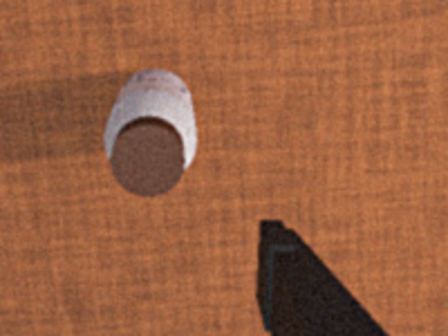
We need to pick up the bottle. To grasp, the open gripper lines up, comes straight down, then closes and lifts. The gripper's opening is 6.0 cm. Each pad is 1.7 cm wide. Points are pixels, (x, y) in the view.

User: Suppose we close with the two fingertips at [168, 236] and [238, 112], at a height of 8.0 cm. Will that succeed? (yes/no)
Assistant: no
